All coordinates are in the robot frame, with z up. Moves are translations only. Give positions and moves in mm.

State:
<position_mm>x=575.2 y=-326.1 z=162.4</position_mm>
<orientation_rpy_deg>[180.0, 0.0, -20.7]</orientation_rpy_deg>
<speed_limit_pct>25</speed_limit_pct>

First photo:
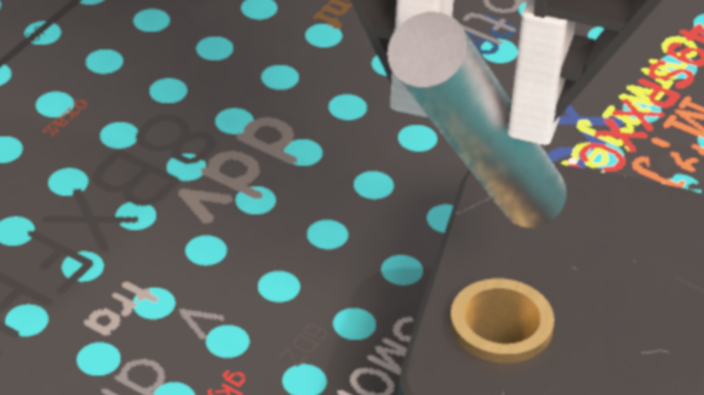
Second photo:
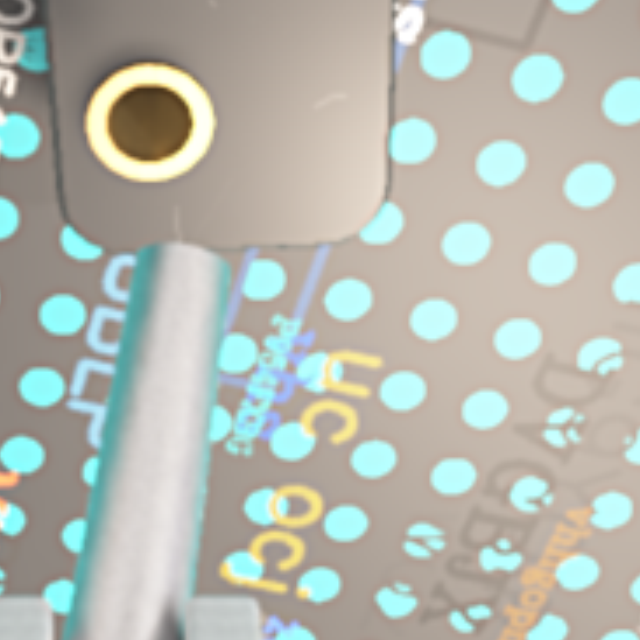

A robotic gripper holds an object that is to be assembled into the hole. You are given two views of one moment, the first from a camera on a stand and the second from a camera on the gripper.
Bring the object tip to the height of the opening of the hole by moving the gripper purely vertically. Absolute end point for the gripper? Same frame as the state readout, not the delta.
x=575.2 y=-326.1 z=128.3
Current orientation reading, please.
[180.0, 0.0, -20.7]
